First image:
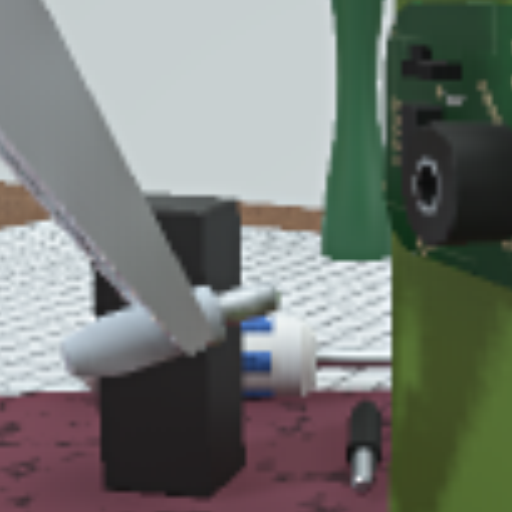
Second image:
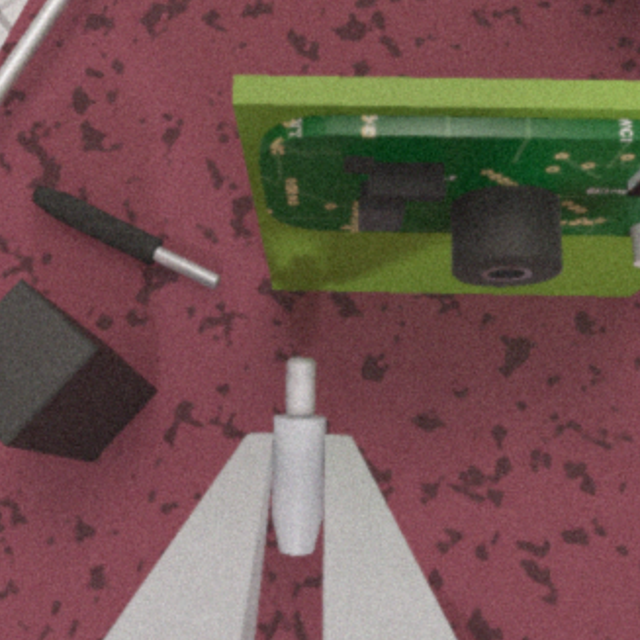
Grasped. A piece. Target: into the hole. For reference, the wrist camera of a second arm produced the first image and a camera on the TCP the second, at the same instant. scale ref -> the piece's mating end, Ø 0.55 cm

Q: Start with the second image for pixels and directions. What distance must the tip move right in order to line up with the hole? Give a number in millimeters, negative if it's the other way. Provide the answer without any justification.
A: 36
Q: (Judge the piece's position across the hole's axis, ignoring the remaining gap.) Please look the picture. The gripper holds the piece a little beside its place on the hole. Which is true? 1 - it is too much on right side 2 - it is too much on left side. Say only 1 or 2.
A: 2
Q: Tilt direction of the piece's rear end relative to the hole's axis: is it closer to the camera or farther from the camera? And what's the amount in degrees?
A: 12 deg farther
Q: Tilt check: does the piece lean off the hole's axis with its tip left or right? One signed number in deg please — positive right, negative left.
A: 1
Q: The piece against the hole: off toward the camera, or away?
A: away
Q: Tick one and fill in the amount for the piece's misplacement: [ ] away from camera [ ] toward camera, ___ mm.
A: Away from camera, 19 mm
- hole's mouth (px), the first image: [427, 186]
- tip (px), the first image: [275, 294]
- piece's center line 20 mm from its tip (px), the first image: [161, 330]
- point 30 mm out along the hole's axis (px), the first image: [230, 195]
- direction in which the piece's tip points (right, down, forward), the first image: [0.87, -0.32, 0.39]
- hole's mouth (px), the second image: [506, 273]
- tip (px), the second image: [301, 358]
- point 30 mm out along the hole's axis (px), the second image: [513, 460]
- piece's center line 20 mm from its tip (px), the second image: [298, 465]
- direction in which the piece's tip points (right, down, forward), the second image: [0.03, -1.00, 0.02]
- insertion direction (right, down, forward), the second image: [0.02, -0.97, 0.23]
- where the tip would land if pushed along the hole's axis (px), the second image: [302, 302]
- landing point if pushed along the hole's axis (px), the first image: [334, 289]
